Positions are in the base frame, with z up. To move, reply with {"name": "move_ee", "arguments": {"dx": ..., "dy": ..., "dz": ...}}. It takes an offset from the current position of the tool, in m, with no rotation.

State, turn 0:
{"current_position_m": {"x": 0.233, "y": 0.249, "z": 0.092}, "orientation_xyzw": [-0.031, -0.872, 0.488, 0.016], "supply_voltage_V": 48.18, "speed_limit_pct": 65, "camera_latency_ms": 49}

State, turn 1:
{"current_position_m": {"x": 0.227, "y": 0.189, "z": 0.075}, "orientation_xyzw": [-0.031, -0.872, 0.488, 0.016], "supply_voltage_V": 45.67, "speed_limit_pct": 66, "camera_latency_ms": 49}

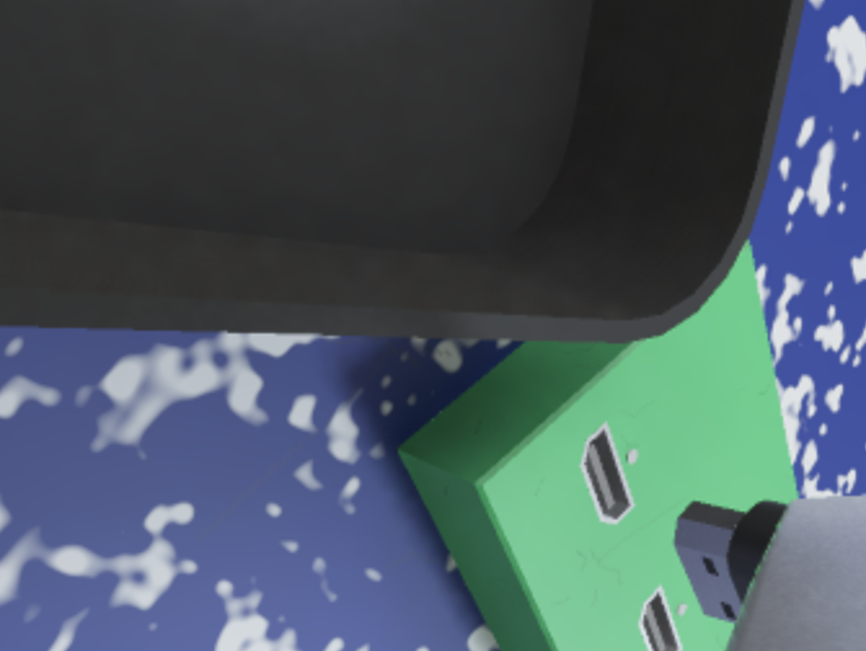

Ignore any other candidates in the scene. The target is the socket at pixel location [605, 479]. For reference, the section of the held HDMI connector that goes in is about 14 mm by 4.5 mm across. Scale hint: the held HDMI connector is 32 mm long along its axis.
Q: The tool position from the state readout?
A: {"x": 0.227, "y": 0.189, "z": 0.075}

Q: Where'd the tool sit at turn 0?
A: {"x": 0.233, "y": 0.249, "z": 0.092}

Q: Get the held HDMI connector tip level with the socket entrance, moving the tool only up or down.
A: {"name": "move_ee", "arguments": {"dx": 0.000, "dy": 0.000, "dz": -0.037}}
